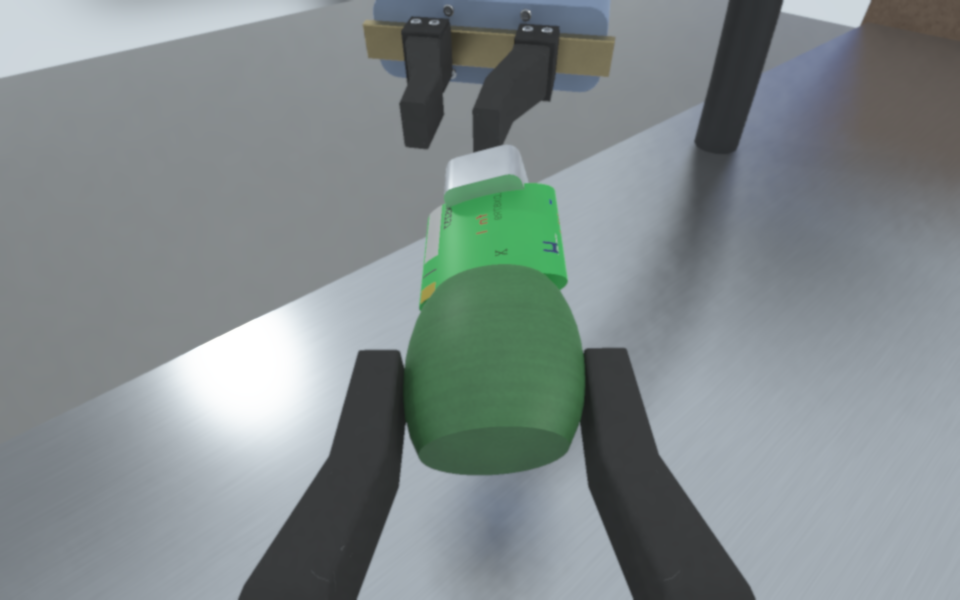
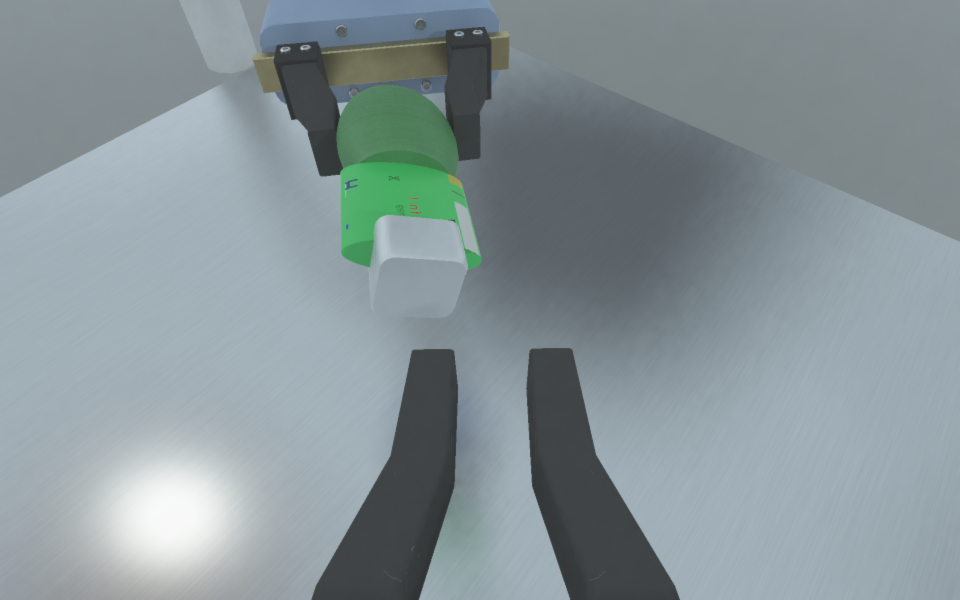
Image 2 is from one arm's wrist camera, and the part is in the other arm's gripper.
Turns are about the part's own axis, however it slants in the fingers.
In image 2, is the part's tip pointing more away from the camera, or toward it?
Toward

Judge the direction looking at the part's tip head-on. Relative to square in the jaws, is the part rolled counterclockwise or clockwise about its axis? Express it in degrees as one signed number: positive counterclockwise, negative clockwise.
-16

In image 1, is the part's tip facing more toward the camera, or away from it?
Away
